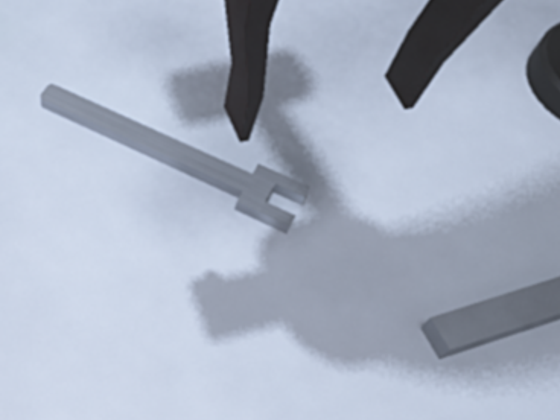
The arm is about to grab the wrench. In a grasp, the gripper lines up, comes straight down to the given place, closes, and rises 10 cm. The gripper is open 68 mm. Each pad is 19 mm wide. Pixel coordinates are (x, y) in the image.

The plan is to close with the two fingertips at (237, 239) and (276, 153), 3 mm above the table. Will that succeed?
Yes
